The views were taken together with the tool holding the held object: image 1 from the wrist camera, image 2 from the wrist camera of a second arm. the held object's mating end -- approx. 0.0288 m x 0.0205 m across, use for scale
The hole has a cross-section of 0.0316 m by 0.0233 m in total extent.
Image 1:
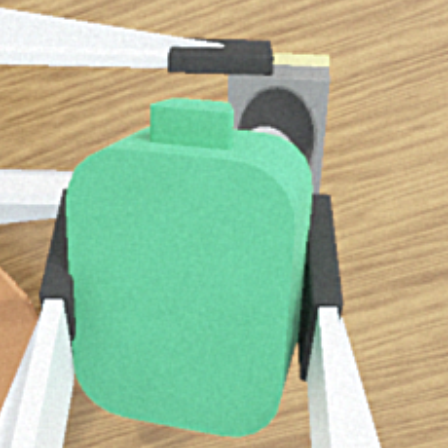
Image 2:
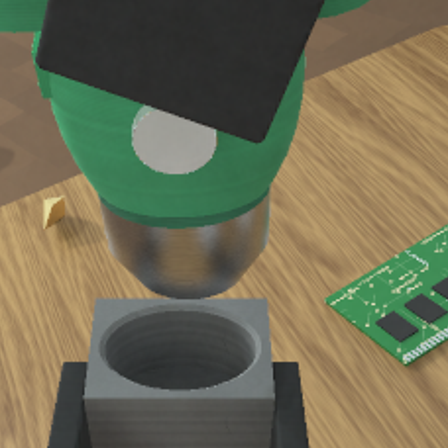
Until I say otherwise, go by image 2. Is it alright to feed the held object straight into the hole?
Not yet. Tilt the held object's tail end 3° to the right and 8° away from the viewer, pivoting on its tip. Shift the held object 2 mm to the left. Then push it straight in.

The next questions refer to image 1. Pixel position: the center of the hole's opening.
(274, 142)

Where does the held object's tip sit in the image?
(270, 171)

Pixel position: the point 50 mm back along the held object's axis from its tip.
(225, 232)

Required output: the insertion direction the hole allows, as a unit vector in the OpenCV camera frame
[0.14, -0.46, 0.88]

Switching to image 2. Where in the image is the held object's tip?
(190, 270)

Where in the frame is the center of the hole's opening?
(180, 345)

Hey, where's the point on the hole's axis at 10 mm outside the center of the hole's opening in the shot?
(179, 309)

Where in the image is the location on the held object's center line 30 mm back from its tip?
(180, 141)

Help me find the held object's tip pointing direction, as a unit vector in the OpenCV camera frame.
[0.04, 0.51, 0.86]

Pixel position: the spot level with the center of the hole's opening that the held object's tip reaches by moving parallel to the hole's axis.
(191, 345)

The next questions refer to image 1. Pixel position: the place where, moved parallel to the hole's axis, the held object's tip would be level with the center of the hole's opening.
(274, 149)

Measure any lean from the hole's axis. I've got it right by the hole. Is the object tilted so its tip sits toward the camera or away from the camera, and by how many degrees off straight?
Tip away from the camera, 2°

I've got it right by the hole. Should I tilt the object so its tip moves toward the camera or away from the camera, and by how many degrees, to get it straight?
Tip toward the camera, 2°

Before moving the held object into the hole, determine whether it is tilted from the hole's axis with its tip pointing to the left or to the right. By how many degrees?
Right, 9°

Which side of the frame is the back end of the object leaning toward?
Left
